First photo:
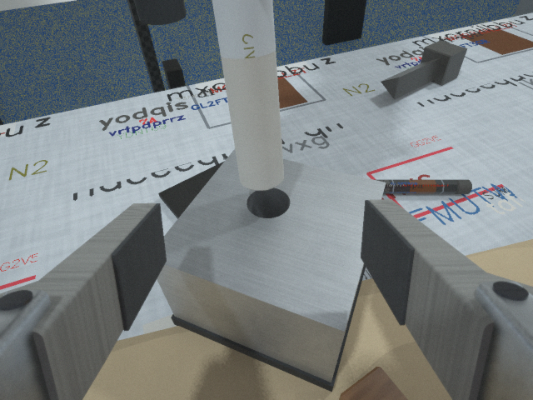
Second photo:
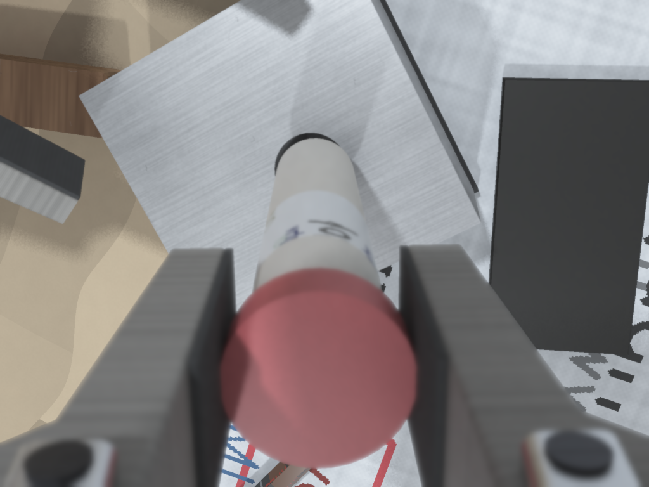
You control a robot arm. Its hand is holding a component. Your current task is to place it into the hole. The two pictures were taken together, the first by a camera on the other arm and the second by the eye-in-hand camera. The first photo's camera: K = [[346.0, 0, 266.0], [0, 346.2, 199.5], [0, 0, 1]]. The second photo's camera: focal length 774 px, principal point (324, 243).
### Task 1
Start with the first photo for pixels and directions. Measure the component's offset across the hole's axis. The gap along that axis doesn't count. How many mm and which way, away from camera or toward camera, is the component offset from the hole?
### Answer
2.0 mm away from the camera.
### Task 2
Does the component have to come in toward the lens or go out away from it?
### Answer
in
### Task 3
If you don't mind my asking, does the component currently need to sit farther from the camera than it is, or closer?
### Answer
closer
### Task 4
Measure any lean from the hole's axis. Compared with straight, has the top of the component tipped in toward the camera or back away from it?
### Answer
It has tipped 10 degrees back away from the camera.
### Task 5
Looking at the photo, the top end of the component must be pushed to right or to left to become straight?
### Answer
right
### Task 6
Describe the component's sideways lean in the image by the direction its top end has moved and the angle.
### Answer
Left, 2°
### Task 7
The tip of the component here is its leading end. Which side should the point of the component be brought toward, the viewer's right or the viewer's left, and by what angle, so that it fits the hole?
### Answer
The viewer's left, 2°
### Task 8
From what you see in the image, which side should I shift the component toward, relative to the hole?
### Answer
The right
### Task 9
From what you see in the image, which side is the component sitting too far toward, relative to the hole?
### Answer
The left
